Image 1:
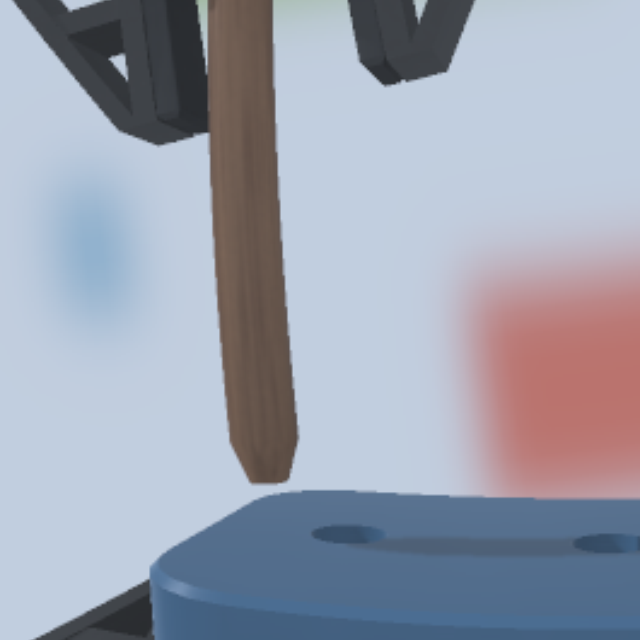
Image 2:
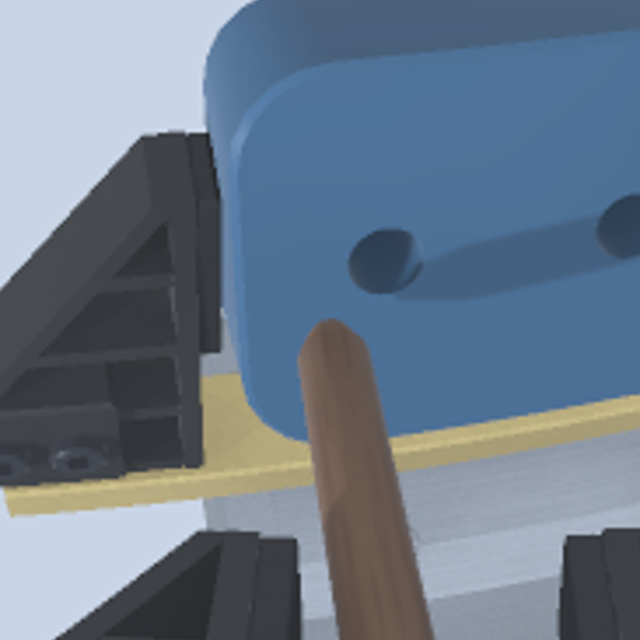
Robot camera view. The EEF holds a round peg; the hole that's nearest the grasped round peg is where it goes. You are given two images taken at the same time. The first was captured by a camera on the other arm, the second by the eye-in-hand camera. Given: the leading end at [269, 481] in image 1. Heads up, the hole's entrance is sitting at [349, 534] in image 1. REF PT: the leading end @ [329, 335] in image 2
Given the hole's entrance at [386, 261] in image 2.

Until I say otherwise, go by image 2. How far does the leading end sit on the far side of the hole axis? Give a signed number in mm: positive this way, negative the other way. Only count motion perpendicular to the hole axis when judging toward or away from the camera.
1.4
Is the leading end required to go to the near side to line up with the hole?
Yes
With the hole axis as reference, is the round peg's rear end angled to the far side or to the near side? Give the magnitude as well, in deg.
2 degrees to the near side
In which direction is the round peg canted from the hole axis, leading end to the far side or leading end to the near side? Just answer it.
Far side
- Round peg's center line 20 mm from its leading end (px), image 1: [247, 237]
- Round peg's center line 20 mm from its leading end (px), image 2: [358, 494]
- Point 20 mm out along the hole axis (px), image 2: [452, 402]
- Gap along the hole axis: 4.8 mm
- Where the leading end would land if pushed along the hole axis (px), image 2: [318, 303]
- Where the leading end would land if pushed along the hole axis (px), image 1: [270, 537]
